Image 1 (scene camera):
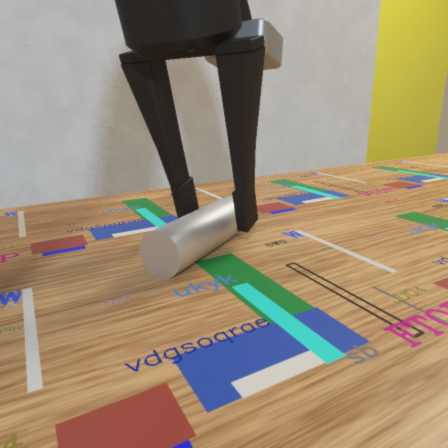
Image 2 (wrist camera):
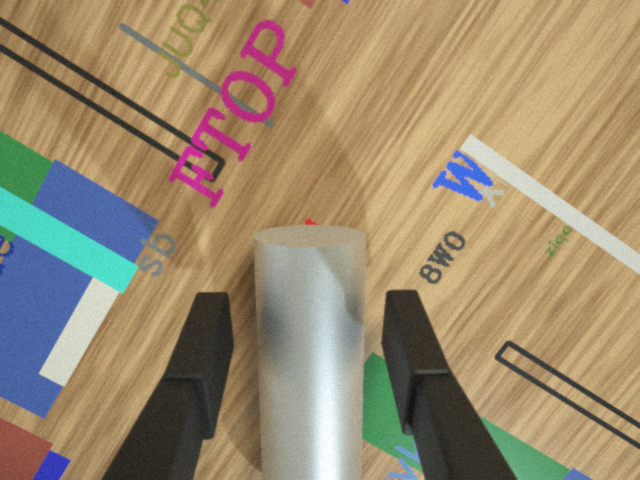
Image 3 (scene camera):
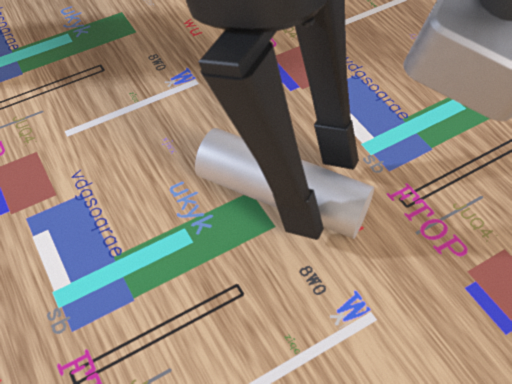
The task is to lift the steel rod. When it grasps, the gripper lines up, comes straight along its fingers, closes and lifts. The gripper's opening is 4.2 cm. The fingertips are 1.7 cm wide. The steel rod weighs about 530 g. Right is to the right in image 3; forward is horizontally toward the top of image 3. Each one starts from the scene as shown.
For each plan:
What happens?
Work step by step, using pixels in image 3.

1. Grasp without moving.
Open fingertips: (307, 223) and (337, 167)
Their height above the table: 1.6 cm
Way in: clear.
The fingers overlap it by 1.7 cm from their tips.
Width at the pads: 2.9 cm
Once gripped, the pads press on it head-on.
Weight: about 530 g
Center of mass: (282, 181)
The pads can hold that.
Answer: It's held firmly, and lifts cleanly.

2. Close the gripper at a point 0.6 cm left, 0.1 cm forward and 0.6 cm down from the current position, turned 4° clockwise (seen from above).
Open fingertips: (294, 226) and (329, 173)
Their height above the table: 1.0 cm
Way in: clear.
The fingers overlap it by 2.3 cm from their tips.
Width at the pads: 3.0 cm
Once gripped, the pads press on it head-on.
Weight: about 530 g
Center of mass: (282, 181)
The pads can hold that.
Answer: It's held firmly, and lifts cleanly.
